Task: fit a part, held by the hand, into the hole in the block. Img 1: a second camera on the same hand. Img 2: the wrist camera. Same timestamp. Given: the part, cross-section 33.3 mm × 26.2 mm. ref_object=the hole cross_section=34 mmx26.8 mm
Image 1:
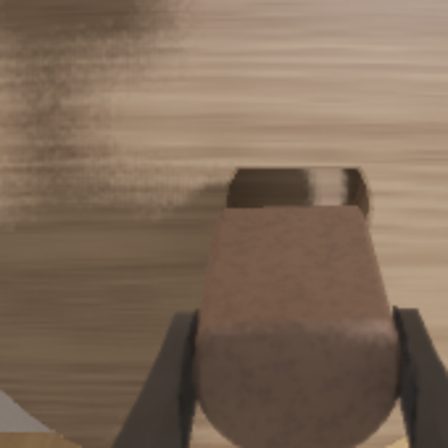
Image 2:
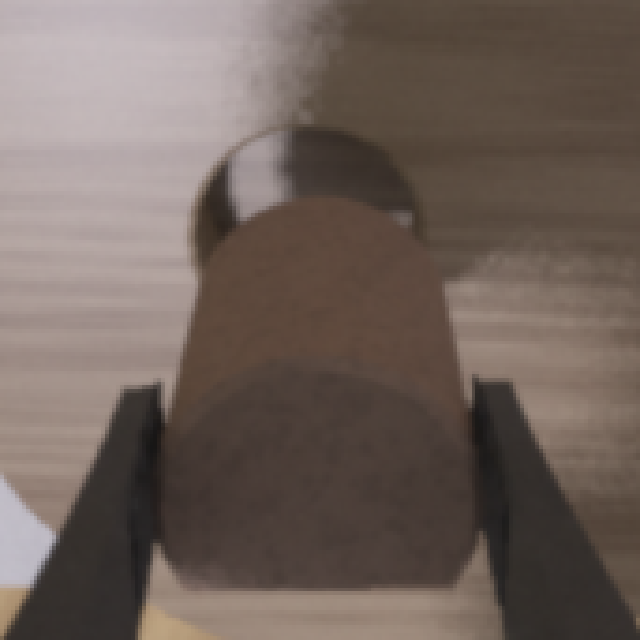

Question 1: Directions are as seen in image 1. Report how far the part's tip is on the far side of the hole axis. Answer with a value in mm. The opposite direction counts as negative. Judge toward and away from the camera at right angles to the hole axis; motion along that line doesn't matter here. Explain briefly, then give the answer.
Image 1: tip at (291, 247), hole at (297, 209)
Image 2: tip at (320, 314), hole at (307, 240)
Let g be the gap along the axis, d the offset away from image 1's camera, and s the offset to the right in image 1
s ≈ -2.2 mm
In image 1 it looks 7.8 mm out along the axis: 0.34 g + 0.94 d + 0.01 s = 7.8
In image 2 it looks 9.6 mm out along the axis: 0.31 g - 0.94 d + 0.15 s = 9.6
Solving: g = 27.3 mm, d = -1.6 mm
So: -1.6

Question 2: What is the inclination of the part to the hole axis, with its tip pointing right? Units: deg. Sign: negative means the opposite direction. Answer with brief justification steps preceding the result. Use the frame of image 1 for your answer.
Tip at (291, 247)
50 mm back along its center line: (297, 364)
If it were straight, that would be at (300, 364)
The difference has a component of 3.0 px left
At about 6.23 px/mm, that's 3.0 / 6.23 = 0.5 mm
Its tail end leans asin(0.5 / 50) = 1° that way, so its tip points right
So: 1

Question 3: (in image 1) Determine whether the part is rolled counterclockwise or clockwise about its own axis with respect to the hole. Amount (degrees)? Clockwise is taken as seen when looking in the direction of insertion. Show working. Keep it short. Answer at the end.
Across its tip, its midline runs from (217, 249) to (364, 246)
Matched to the hole, that would run from (217, 247) to (364, 248)
So it's rolled about 2° counterclockwise
So: Counterclockwise, 2 deg

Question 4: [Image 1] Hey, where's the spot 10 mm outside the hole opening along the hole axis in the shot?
(299, 224)

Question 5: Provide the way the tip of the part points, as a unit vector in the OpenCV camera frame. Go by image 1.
[0.00, -0.42, 0.91]

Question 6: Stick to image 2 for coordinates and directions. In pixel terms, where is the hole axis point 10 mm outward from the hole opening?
(306, 262)

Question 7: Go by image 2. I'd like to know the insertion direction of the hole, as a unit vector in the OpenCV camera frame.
[0.04, -0.39, 0.92]

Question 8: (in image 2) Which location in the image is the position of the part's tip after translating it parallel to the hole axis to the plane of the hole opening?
(323, 249)

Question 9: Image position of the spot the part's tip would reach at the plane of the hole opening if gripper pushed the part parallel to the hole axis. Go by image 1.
(287, 204)
